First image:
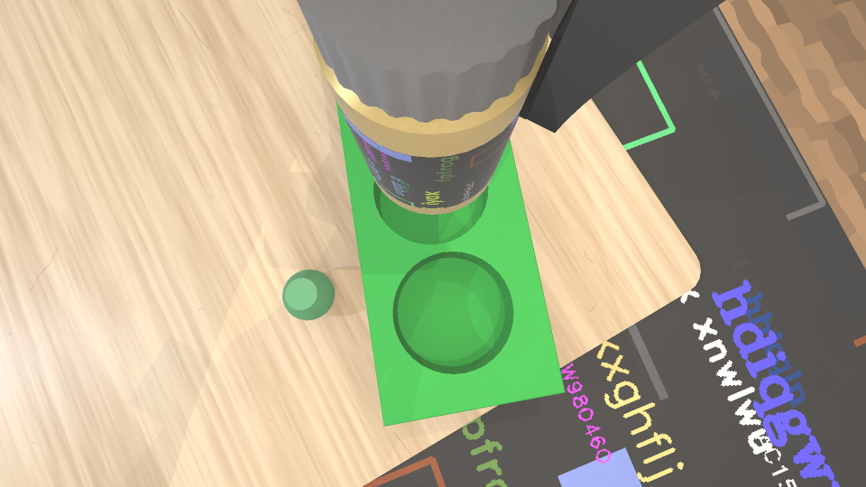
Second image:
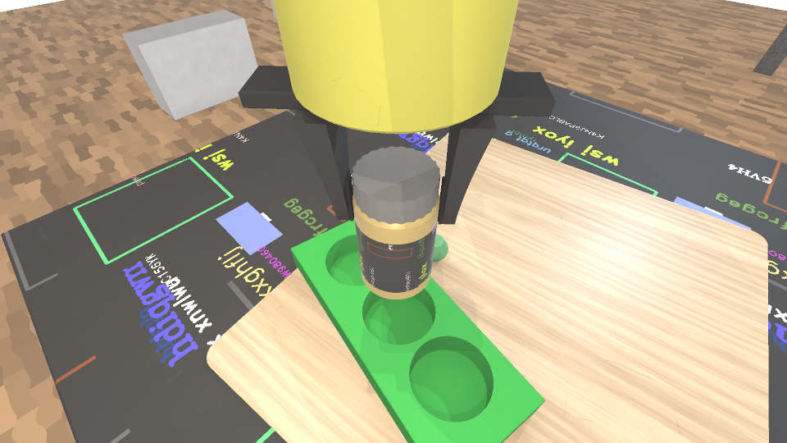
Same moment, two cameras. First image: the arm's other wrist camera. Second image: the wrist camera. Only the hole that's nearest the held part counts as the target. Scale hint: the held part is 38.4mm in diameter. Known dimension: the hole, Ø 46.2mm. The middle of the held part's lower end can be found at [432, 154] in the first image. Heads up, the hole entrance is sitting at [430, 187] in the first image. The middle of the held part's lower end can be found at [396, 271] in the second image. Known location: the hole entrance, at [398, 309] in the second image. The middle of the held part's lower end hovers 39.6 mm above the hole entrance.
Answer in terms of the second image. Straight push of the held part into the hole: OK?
Yes. It's lined up and straight, so guide it straight in.
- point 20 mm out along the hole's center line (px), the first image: [430, 170]
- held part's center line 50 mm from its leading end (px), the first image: [431, 43]
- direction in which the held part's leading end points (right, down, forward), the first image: [0.00, 0.16, 0.99]
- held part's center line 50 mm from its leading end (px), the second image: [396, 205]
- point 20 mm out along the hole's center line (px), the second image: [399, 292]
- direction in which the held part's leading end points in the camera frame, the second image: [0.00, 0.69, 0.72]
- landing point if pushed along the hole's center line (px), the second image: [396, 308]
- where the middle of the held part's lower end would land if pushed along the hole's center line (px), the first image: [433, 192]
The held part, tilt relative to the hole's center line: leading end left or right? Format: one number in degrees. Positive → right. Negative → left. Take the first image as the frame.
0
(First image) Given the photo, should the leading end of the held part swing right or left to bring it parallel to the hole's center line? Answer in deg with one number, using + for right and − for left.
0
